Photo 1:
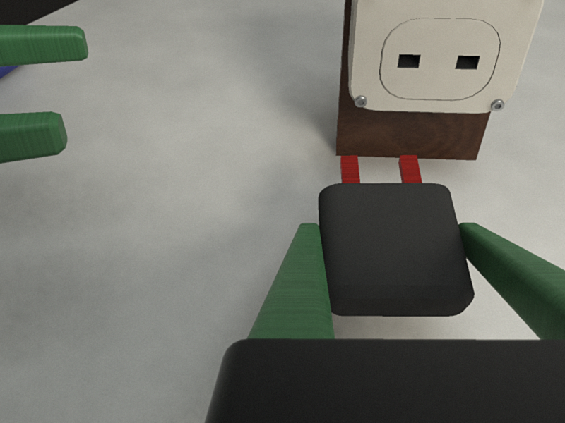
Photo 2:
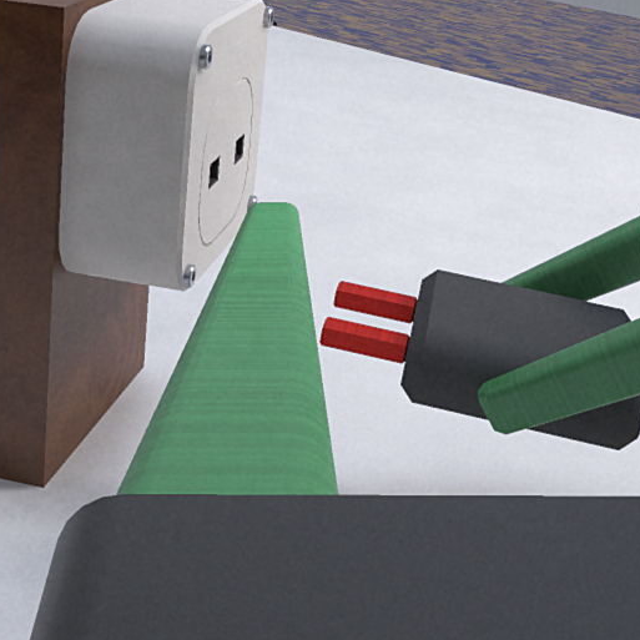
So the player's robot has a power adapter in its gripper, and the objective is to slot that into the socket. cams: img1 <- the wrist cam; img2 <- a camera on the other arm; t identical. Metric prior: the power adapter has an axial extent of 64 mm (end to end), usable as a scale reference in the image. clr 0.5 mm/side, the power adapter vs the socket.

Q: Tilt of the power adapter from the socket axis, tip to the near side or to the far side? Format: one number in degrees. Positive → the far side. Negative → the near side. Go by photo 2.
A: -5

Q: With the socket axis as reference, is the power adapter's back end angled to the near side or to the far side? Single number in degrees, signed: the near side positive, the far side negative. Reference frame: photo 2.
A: -5

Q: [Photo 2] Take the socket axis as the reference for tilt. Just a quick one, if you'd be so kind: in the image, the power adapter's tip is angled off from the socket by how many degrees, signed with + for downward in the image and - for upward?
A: -3°

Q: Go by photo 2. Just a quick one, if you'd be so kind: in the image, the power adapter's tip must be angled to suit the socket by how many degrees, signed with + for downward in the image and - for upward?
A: +3°

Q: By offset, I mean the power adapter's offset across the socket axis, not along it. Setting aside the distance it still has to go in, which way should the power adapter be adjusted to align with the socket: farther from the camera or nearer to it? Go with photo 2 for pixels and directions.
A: Farther

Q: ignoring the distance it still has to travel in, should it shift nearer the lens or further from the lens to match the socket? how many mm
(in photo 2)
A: further from the lens, 13 mm
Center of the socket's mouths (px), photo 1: (438, 61)
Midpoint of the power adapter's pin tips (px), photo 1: (378, 158)
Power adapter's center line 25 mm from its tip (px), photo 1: (384, 209)
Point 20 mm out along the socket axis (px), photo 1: (444, 91)
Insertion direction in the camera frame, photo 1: [0.08, -0.72, 0.69]
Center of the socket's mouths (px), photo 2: (227, 160)
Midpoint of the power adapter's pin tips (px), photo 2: (329, 311)
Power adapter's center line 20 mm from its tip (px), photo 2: (422, 331)
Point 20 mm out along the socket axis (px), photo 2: (313, 173)
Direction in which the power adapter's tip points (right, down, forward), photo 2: [-0.97, -0.20, 0.16]
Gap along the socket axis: 30 mm
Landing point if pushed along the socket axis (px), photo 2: (193, 287)
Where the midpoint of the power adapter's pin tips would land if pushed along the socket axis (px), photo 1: (375, 111)

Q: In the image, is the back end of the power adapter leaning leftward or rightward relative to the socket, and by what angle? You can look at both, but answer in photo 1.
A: Rightward, 2°

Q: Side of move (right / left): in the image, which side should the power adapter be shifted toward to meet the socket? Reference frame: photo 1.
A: Right
